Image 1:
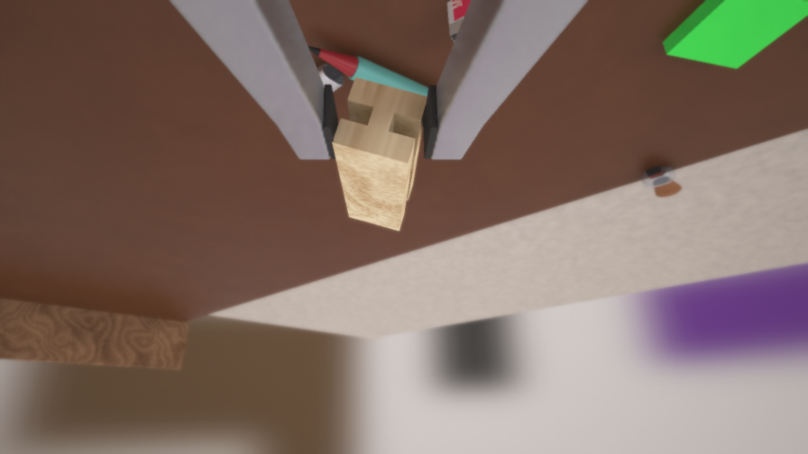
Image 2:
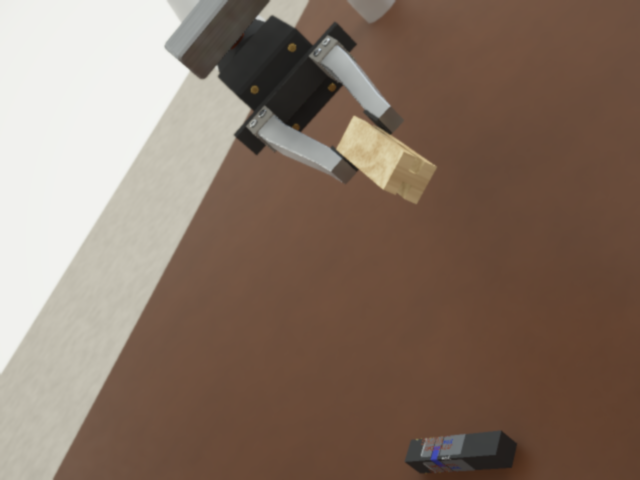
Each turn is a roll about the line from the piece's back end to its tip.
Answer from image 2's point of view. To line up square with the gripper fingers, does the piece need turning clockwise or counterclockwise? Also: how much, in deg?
17° clockwise
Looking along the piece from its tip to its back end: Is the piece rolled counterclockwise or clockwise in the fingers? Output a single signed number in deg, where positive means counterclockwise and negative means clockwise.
17
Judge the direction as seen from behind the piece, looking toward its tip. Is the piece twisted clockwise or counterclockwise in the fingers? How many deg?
17° clockwise
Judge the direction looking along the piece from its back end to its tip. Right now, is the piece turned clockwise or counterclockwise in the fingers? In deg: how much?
17° clockwise
